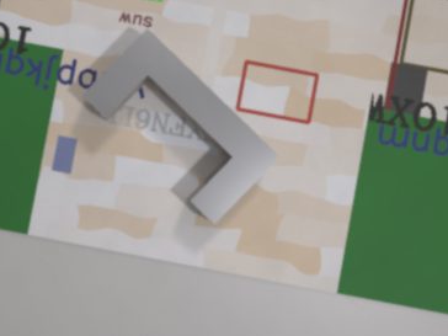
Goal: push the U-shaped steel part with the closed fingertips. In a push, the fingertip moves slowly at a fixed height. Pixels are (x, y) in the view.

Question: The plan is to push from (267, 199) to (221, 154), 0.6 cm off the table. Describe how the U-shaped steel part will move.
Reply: It slides along with almost no turn.
